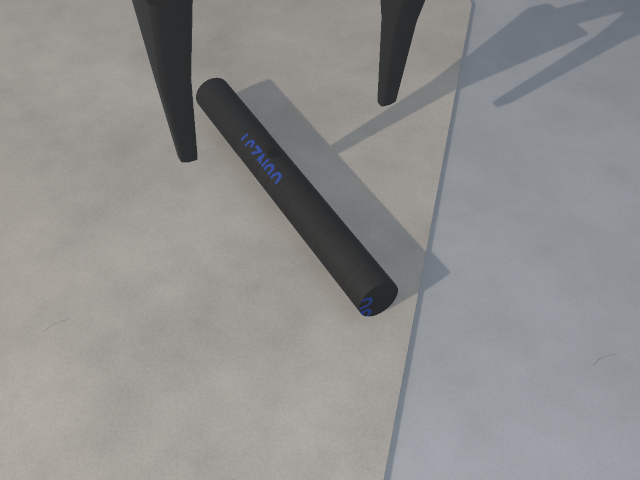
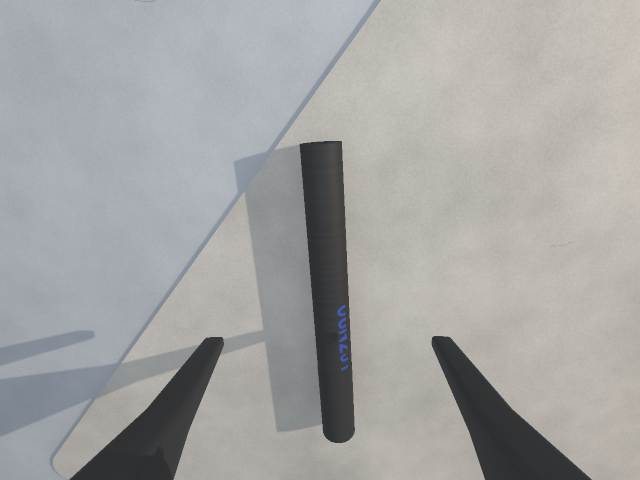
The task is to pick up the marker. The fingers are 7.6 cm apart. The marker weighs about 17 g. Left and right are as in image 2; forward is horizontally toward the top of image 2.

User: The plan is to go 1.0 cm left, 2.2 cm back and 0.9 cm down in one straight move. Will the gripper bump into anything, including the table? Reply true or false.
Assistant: false
